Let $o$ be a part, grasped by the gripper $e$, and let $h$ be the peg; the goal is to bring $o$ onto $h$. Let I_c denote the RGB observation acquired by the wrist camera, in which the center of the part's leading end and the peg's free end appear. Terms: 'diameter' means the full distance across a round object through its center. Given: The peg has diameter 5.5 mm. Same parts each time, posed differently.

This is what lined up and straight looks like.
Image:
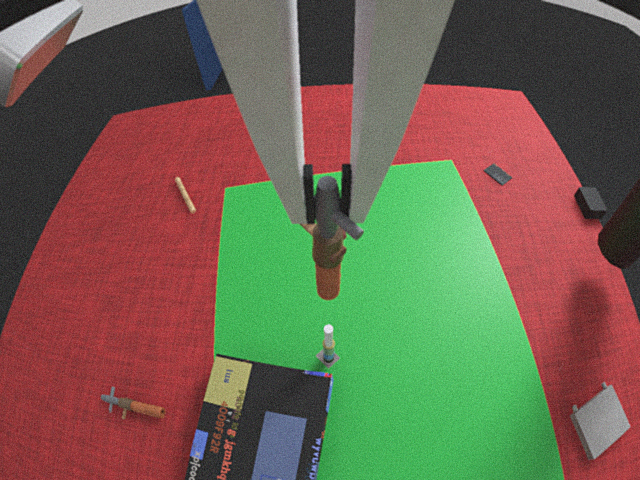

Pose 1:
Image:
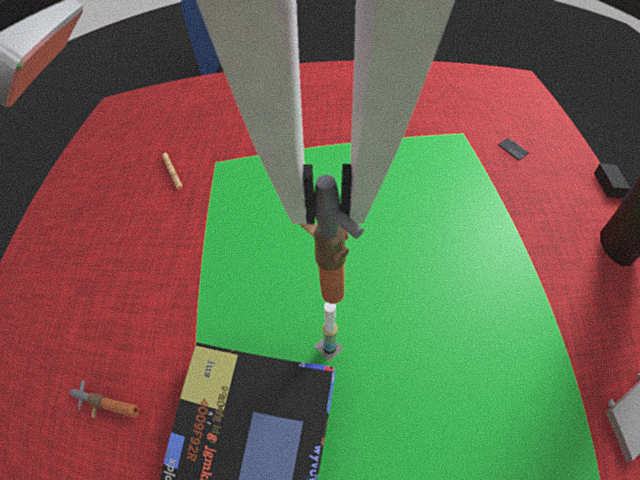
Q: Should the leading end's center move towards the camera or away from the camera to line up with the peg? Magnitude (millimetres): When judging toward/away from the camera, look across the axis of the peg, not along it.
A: 1.3 mm towards

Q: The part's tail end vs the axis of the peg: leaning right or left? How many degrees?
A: 2° left

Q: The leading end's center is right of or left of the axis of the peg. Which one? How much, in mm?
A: 1.2 mm right
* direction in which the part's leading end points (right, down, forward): [0.04, 0.55, 0.83]
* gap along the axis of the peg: 12.8 mm

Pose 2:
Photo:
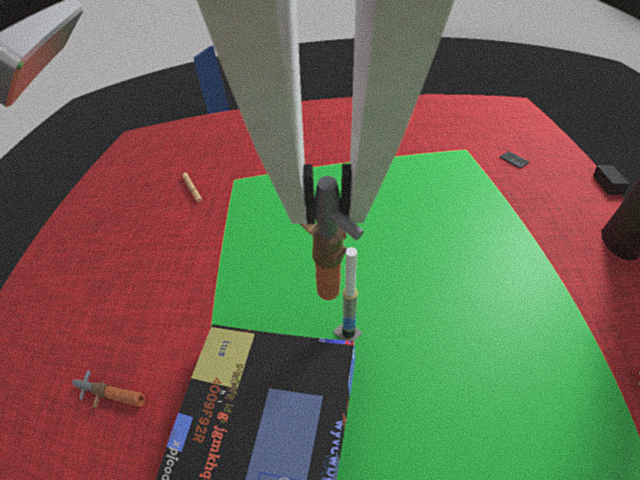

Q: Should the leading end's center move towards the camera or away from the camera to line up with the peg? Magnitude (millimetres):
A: 22.8 mm away

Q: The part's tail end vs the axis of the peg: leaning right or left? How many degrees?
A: 2° right

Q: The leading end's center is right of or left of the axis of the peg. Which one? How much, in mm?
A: 10.9 mm left
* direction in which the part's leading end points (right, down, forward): [0.01, 0.53, 0.85]
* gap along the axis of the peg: 1.0 mm

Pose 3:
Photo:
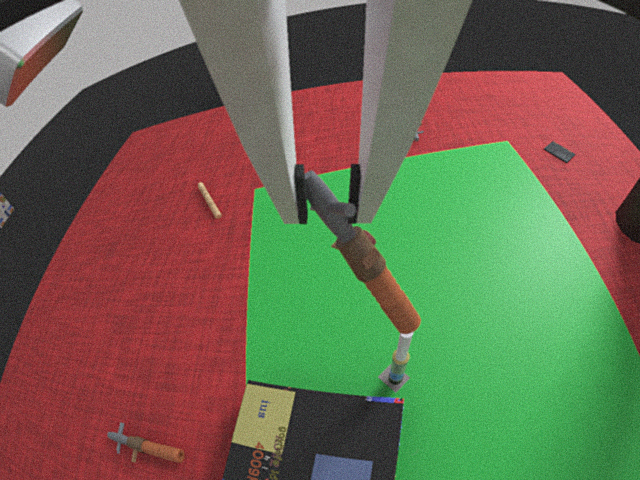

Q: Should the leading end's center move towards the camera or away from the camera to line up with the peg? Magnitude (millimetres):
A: 0.1 mm towards

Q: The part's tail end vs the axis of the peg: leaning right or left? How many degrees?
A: 30° left

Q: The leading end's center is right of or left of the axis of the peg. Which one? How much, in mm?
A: 0.2 mm right
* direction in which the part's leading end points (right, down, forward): [0.53, 0.71, 0.45]
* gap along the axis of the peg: 8.3 mm

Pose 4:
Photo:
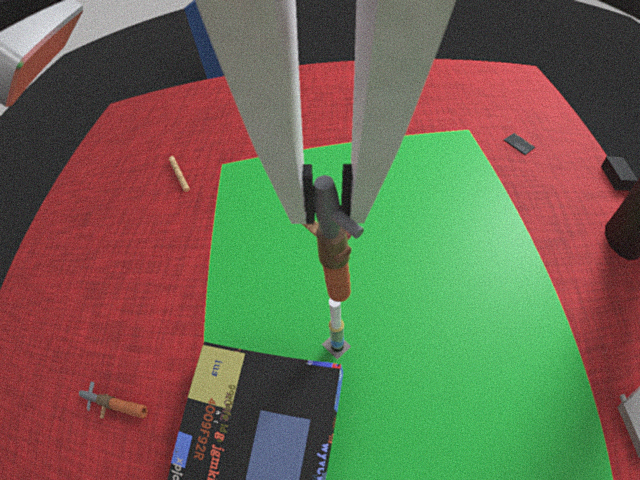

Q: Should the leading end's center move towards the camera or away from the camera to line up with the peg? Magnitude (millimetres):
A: 0.1 mm towards

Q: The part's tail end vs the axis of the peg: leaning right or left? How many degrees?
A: 3° left

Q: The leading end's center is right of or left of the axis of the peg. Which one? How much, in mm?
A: 2.2 mm right
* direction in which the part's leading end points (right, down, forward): [0.09, 0.54, 0.84]
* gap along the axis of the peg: 11.4 mm

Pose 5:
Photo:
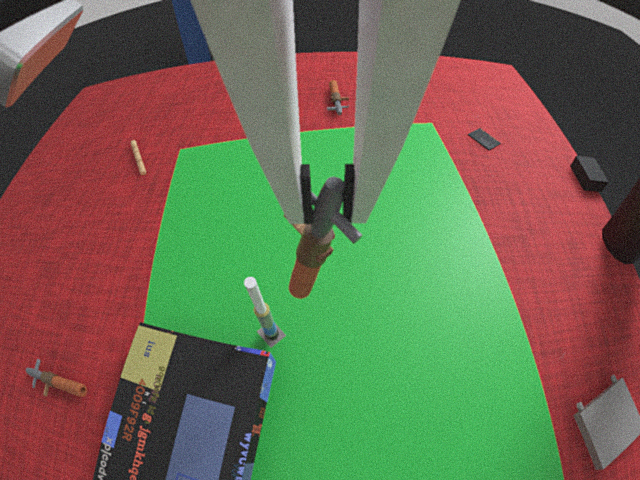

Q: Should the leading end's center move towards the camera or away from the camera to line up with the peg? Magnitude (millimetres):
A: 9.6 mm away

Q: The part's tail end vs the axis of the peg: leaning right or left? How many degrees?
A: 9° right

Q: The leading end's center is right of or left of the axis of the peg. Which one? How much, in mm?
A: 20.9 mm right
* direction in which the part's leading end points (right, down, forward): [-0.20, 0.51, 0.84]
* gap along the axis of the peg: 1.6 mm

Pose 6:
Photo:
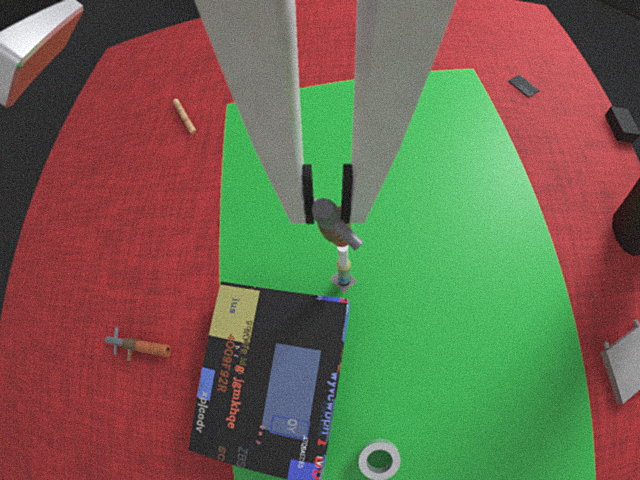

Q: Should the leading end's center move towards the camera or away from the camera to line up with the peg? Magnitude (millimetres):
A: 1.4 mm away

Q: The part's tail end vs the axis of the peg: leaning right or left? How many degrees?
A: 4° left

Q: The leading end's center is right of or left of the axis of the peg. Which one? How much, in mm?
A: 0.2 mm left
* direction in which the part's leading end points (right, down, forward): [0.11, 0.10, 0.99]
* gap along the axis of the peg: 20.5 mm

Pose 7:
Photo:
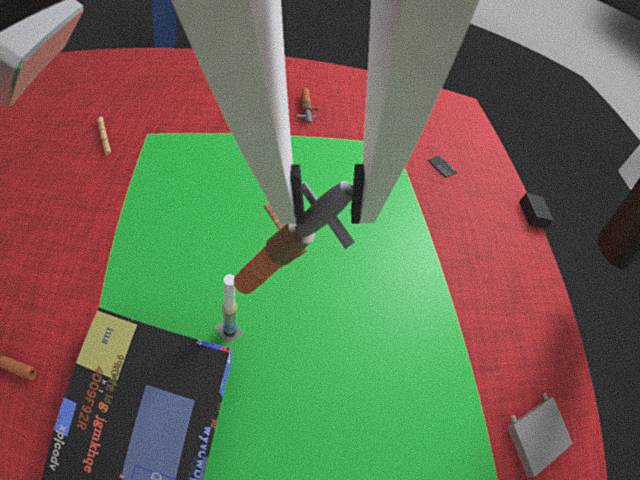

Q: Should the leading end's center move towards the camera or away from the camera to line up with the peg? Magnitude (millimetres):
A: 7.4 mm away

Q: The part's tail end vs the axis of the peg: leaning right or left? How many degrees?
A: 20° right

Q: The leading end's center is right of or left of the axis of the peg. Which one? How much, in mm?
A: 6.7 mm right
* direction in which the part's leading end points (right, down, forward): [-0.57, 0.46, 0.69]
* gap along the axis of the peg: 13.9 mm
